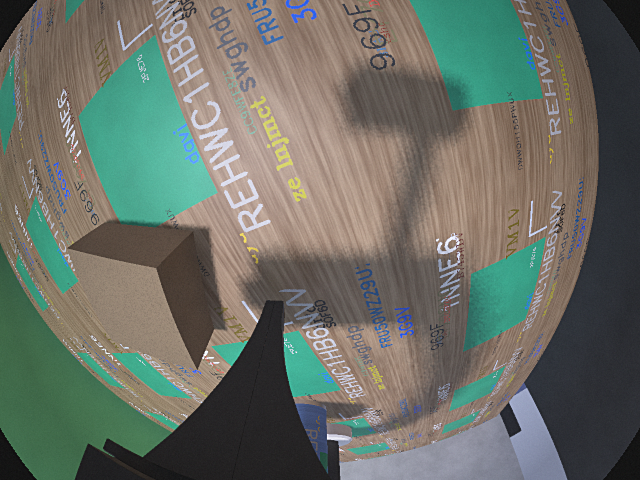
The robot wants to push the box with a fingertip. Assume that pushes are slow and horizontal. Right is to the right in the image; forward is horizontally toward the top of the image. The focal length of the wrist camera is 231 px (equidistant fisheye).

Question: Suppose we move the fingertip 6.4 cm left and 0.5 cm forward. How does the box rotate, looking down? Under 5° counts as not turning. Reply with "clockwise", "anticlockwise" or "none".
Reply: none
